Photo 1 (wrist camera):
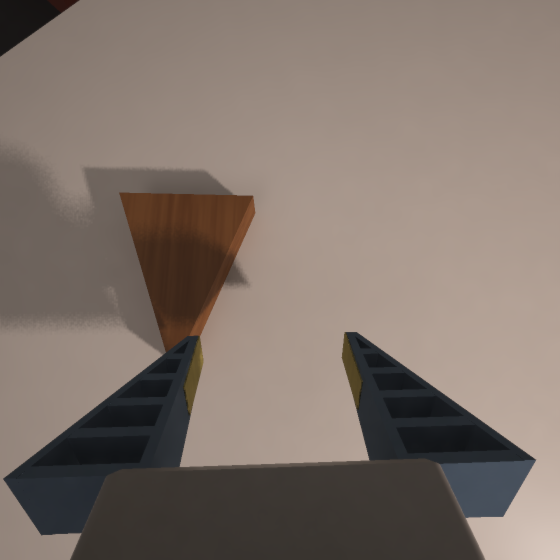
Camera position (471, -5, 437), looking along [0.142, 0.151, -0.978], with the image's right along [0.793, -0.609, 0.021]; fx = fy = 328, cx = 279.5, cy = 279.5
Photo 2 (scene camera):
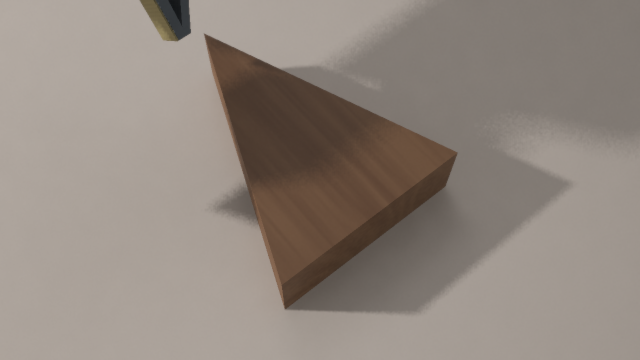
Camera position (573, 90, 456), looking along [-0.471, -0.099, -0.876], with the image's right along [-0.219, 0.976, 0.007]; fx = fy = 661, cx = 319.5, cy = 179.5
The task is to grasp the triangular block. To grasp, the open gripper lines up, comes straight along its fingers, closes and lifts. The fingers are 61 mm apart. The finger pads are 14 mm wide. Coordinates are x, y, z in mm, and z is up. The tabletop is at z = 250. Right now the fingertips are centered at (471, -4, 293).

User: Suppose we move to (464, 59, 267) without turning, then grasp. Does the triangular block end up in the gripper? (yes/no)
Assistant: yes

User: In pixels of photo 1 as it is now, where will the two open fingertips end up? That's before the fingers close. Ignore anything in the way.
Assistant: (134, 261) and (248, 259)
